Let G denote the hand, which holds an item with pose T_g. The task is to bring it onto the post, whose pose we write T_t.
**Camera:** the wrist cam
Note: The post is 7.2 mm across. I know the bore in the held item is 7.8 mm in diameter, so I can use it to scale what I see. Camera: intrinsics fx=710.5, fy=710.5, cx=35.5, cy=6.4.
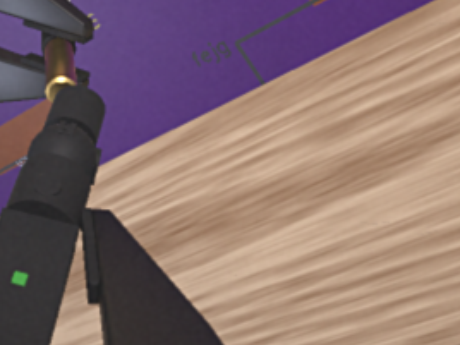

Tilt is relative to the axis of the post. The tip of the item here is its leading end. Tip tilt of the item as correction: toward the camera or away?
As correction, the tip should be tilted 10° away from the camera.

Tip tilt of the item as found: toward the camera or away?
As found, the tip is tilted 10° toward the camera.

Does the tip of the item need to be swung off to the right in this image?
No.

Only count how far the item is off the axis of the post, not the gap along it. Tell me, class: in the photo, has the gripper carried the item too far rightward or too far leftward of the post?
It has carried it too far rightward.

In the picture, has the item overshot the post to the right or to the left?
It has overshot to the right.
